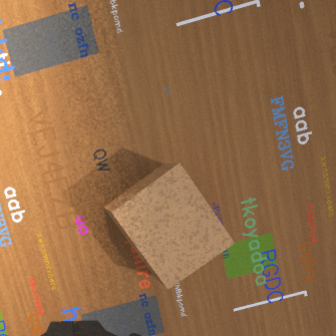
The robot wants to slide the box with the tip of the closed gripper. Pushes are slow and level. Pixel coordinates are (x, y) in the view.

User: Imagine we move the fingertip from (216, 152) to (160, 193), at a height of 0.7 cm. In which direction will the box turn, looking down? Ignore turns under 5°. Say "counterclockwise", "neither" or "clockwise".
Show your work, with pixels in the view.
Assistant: In the view, it goes mostly left.
The center of mass is at (165, 224).
The push's line passes above the center of mass.
Pushing left, above the center of mass, turns it counterclockwise.
Answer: counterclockwise
